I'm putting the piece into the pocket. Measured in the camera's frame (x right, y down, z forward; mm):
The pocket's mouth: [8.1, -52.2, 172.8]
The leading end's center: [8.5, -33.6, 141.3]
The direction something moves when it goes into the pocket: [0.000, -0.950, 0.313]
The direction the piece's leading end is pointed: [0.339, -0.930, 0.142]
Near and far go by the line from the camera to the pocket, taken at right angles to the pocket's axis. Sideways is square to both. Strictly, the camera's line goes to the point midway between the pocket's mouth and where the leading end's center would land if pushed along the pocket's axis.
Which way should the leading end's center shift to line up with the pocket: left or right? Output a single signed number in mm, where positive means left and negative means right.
1.8
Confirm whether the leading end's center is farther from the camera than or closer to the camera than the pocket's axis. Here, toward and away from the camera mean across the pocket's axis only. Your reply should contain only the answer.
closer
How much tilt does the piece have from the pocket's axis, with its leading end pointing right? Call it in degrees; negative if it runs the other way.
20
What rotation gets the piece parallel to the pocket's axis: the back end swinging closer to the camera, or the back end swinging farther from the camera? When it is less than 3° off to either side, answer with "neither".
closer
